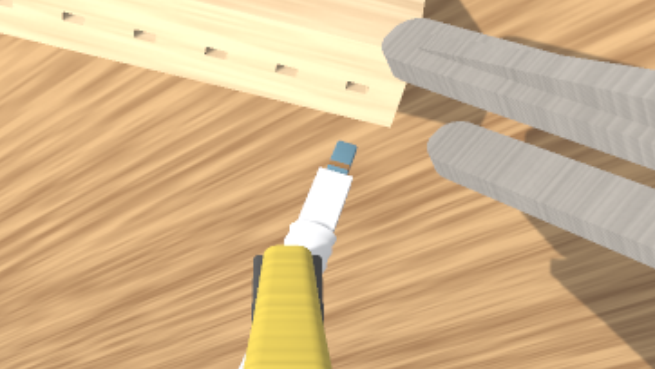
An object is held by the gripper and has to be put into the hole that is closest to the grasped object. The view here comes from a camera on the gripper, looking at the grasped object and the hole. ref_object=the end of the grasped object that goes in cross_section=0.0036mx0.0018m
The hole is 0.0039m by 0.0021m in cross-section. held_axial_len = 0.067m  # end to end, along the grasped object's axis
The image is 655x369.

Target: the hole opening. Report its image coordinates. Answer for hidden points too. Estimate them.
(357, 87)
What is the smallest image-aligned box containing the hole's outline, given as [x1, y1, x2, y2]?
[344, 80, 369, 94]
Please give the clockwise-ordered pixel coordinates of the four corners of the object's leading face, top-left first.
(339, 140), (356, 145), (354, 152), (337, 147)
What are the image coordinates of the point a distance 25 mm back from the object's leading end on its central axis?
(313, 232)
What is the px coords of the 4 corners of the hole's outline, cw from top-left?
(347, 80), (369, 86), (366, 94), (344, 89)
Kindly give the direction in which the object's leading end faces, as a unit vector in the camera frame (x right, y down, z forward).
[0.25, -0.66, 0.71]
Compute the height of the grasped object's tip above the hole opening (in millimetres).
11 mm
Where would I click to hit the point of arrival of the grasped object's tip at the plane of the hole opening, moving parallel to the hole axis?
(355, 100)
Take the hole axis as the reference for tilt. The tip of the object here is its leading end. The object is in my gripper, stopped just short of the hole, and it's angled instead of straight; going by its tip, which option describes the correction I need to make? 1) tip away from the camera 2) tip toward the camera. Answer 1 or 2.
2
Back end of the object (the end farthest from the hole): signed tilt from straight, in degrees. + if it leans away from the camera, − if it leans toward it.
-15°
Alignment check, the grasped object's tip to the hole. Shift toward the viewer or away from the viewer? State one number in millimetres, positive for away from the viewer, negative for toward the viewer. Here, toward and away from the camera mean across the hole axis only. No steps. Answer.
-3
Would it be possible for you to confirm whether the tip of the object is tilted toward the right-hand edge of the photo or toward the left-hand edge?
It is tilted toward the right-hand edge.
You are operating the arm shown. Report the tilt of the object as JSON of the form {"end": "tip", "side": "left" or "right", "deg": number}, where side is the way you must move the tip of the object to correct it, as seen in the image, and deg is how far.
{"end": "tip", "side": "left", "deg": 6}
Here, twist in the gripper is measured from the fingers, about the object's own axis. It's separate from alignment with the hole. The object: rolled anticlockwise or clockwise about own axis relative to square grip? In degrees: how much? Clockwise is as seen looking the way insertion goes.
Unclear from this view: probably between 16° clockwise and 14° anticlockwise. A closer look or another angle would help.
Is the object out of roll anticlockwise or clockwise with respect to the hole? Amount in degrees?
Can't tell exactly from this view: somewhere between 23° clockwise and 6° anticlockwise. A closer look or another angle would help.
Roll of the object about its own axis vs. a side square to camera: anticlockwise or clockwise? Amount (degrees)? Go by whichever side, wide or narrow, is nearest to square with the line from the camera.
Unclear from this view: probably between 16° clockwise and 13° anticlockwise. I'd look again from closer, or from another side.
